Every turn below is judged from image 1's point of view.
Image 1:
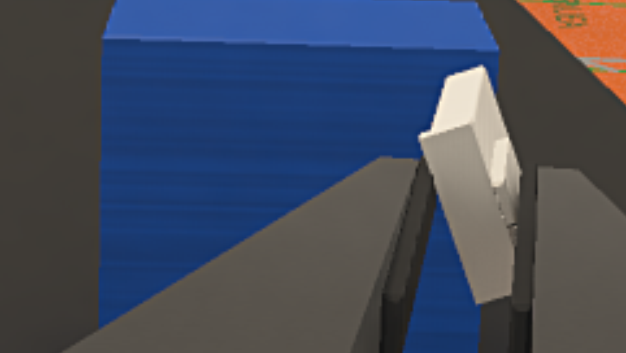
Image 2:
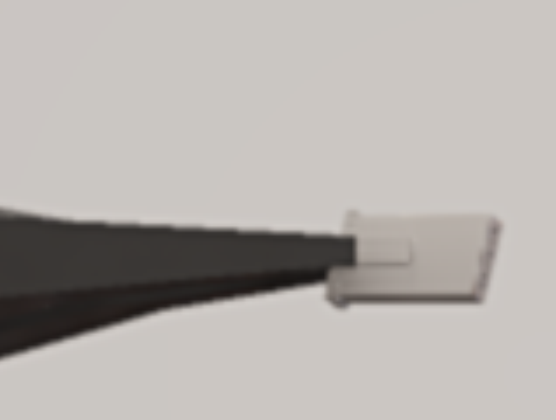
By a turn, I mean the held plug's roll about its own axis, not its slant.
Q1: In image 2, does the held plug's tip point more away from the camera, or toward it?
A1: toward
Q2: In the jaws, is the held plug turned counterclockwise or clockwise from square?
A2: counterclockwise
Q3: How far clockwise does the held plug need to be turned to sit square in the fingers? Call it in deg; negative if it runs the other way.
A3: 21
